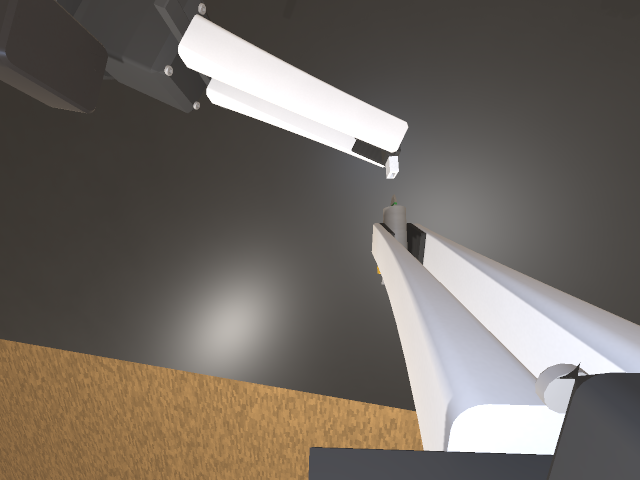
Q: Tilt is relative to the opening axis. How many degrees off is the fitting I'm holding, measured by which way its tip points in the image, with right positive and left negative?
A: 2.1°

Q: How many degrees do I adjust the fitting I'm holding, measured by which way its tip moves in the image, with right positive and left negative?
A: -2.1°

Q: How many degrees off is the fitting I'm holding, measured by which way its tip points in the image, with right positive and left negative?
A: 2.1°
